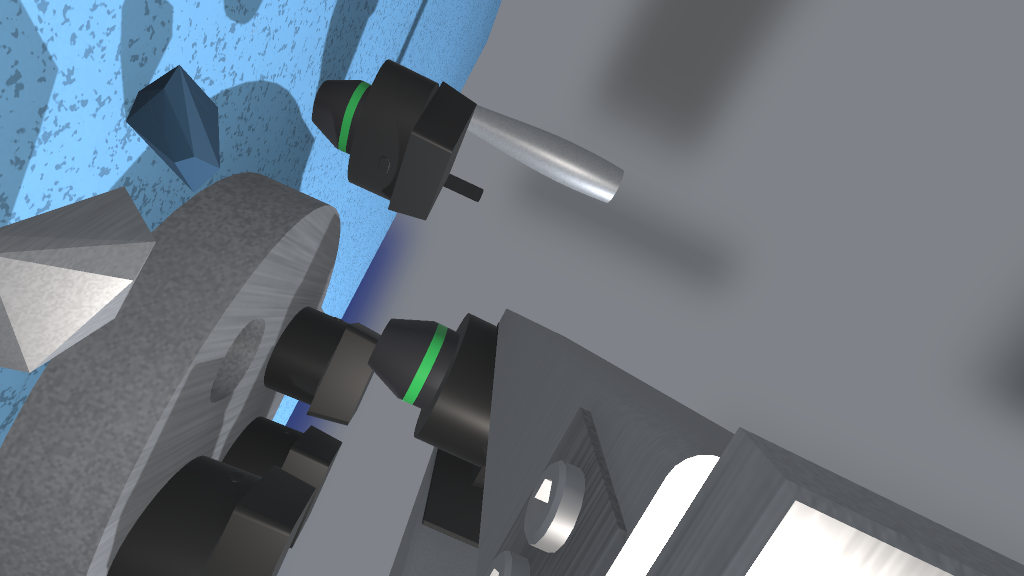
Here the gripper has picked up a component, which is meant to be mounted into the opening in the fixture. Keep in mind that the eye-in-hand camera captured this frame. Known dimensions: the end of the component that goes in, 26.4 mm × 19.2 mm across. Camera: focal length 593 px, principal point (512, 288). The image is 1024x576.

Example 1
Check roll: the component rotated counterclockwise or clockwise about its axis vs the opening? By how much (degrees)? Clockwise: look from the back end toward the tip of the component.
17° counterclockwise
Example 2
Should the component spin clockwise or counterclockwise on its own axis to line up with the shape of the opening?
clockwise
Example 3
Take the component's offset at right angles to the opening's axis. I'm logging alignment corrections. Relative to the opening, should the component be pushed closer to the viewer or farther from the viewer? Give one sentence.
It should be pushed farther from the viewer.
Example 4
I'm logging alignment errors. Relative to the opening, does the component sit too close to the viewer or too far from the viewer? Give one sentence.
It sits too close to the viewer.
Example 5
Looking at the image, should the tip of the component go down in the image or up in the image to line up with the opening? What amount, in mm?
18 mm down
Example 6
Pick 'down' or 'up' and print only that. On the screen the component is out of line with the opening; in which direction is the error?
up
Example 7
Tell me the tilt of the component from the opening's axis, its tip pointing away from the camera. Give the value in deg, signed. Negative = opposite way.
0
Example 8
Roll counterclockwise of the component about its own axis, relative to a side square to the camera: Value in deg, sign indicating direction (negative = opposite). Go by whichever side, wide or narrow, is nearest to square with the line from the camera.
21
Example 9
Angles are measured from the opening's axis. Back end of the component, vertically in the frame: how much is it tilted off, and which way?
2°, down
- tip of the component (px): (379, 341)
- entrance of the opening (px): (239, 359)
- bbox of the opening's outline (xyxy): [210, 319, 265, 402]
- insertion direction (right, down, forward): [-0.91, -0.41, -0.13]
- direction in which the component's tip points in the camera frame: [-0.89, -0.44, -0.11]
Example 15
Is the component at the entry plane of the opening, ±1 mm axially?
no
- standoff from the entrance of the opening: 31 mm
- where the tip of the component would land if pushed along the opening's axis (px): (263, 292)
